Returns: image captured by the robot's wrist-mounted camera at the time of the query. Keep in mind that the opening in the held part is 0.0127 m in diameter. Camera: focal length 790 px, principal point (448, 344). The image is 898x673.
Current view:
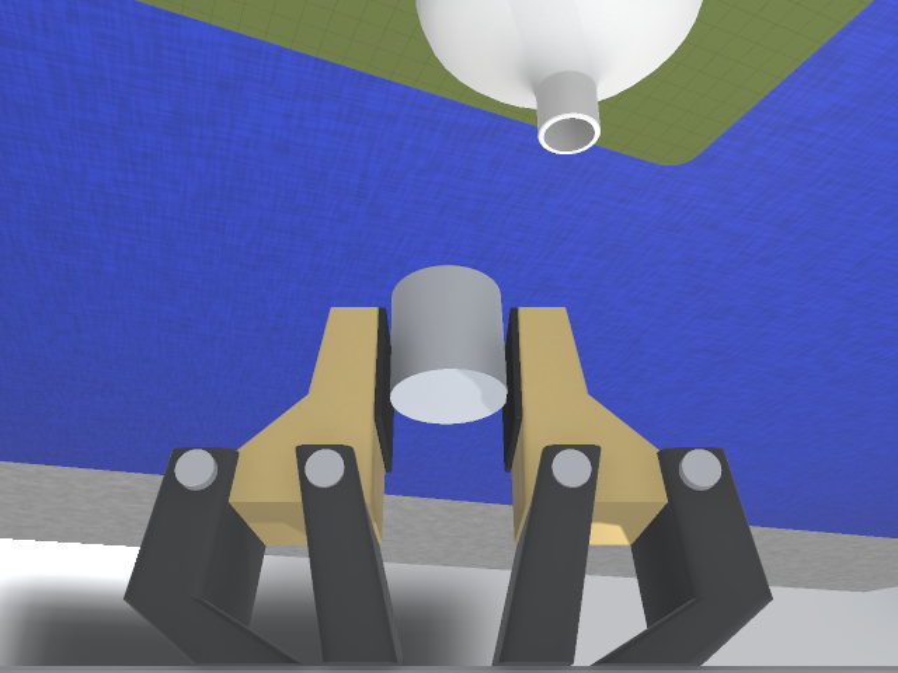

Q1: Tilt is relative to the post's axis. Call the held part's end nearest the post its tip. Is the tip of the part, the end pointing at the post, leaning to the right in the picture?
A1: No
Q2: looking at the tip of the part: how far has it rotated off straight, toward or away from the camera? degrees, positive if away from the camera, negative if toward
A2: +6°
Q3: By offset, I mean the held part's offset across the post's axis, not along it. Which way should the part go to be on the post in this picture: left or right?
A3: right
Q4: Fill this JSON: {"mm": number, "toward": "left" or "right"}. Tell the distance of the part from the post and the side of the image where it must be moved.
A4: {"mm": 21.1, "toward": "right"}
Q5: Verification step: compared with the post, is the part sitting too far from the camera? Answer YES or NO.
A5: NO
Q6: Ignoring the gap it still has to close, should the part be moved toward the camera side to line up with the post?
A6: No
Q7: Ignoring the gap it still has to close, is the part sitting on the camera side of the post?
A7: Yes
